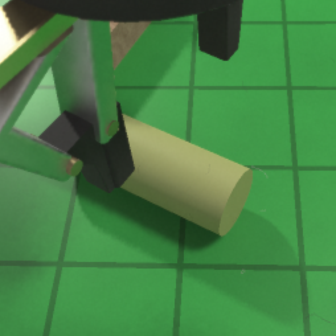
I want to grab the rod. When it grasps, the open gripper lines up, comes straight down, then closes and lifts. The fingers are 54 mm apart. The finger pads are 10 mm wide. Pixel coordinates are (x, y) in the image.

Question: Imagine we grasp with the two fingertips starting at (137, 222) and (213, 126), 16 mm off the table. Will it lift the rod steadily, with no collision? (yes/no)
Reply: yes
